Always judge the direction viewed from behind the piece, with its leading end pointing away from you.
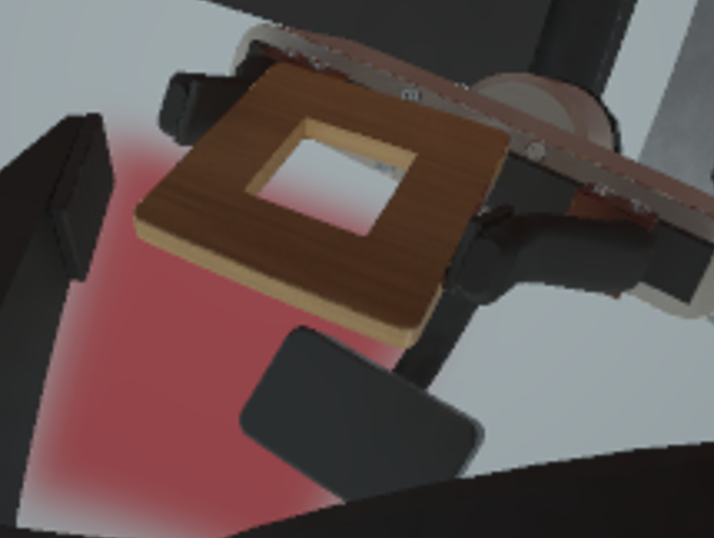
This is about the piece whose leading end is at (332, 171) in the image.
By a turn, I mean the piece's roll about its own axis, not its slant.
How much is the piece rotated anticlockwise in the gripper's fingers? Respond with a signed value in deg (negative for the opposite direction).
-9
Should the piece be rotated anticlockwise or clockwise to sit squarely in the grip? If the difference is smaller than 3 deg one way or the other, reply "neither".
anticlockwise
